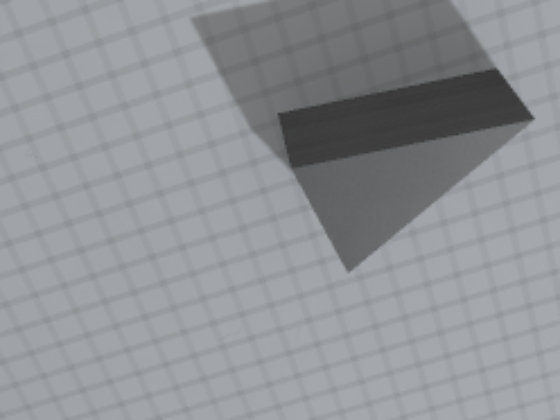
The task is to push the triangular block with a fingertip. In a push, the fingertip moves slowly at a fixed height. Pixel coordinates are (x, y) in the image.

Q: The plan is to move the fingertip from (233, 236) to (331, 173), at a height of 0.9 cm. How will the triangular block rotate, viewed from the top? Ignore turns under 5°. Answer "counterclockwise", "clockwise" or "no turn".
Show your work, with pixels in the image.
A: In the image, it goes mostly right.
The center of mass is at (377, 159). Projected to the push's height, it's at (372, 145).
The push's line passes through the center of mass.
Pushing right, through the center of mass, slides it with almost no turn.
Answer: no turn
